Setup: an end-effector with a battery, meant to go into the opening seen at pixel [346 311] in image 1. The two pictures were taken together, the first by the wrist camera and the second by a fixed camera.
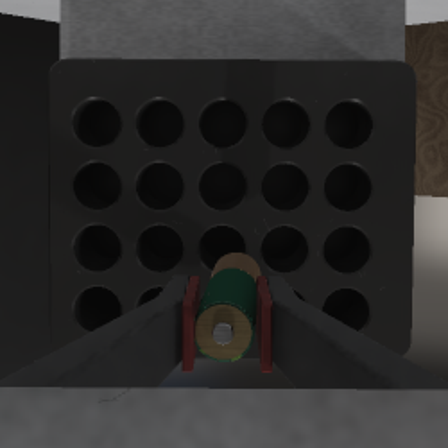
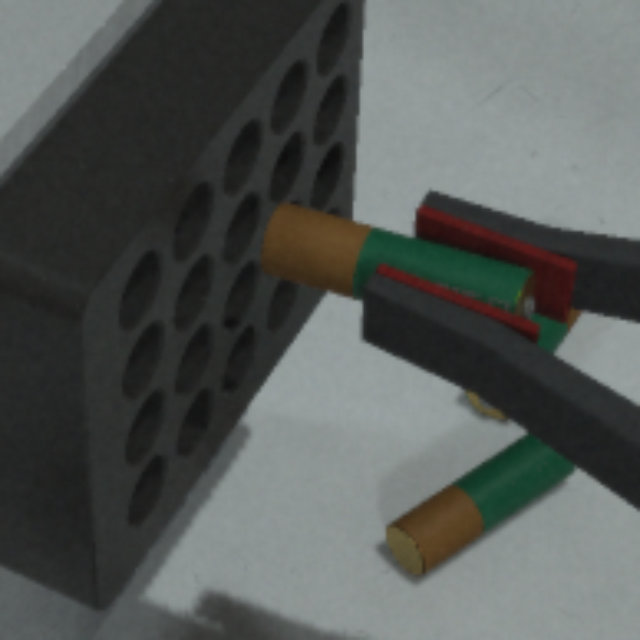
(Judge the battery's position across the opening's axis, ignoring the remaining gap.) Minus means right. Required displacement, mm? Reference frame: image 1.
-34 mm

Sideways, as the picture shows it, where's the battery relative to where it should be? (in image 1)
Too far left

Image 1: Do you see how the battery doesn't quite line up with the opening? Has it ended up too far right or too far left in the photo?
It's ended up too far left.

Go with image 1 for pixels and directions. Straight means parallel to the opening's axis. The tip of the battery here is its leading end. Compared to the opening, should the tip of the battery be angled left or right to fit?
Left.

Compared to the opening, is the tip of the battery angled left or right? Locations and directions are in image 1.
Right.

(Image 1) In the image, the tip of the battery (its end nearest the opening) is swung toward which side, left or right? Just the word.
right

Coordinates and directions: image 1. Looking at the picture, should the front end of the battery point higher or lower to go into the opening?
lower

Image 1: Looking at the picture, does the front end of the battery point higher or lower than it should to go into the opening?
higher

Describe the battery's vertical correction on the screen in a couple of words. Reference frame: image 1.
Move it down

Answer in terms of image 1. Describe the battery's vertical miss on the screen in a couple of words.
Too far up

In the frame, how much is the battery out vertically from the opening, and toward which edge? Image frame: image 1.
13 mm, toward the top edge
